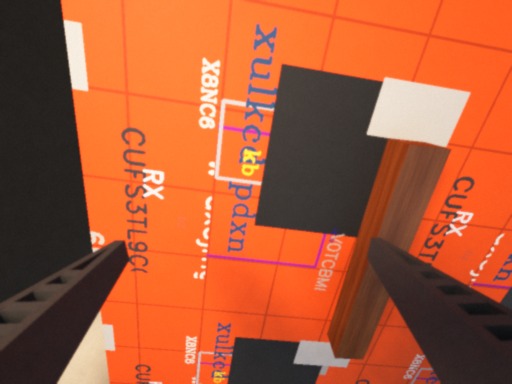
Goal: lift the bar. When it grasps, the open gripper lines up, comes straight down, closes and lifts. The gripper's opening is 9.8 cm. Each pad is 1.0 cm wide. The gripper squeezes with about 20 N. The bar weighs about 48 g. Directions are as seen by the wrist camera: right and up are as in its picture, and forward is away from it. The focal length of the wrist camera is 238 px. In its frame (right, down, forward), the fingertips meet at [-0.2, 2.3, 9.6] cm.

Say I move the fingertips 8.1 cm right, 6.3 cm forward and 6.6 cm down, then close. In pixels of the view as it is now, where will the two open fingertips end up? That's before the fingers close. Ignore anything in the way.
[300, 326] and [444, 323]

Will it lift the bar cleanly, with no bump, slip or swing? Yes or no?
No

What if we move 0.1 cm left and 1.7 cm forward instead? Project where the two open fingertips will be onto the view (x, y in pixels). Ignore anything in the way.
[145, 241] and [350, 239]

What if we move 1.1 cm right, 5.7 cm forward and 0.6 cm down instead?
[192, 237] and [343, 236]

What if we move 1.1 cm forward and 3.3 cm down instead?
[141, 318] and [357, 314]

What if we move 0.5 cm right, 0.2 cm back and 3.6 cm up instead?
[137, 159] and [384, 159]

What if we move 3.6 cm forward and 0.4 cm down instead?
[163, 242] and [338, 240]

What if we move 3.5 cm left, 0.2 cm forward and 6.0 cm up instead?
[44, 101] and [283, 103]

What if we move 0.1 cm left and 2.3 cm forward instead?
[150, 238] and [345, 236]
